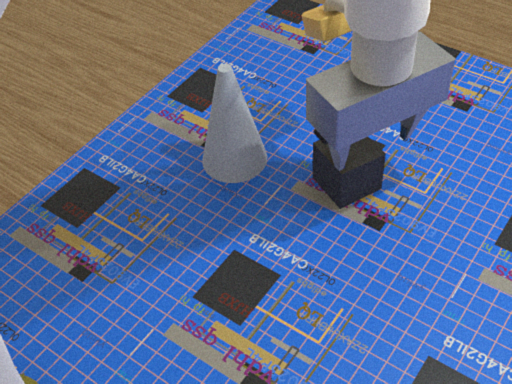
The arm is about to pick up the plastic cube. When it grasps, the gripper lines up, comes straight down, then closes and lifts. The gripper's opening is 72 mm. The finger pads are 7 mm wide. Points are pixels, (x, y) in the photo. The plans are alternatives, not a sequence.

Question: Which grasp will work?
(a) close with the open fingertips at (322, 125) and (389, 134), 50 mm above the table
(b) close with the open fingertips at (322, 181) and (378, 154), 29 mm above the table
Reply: (b)

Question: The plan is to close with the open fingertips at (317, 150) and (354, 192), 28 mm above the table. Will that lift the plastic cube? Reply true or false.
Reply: true

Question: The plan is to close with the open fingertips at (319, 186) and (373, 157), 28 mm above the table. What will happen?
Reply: It's held firmly, and lifts cleanly.
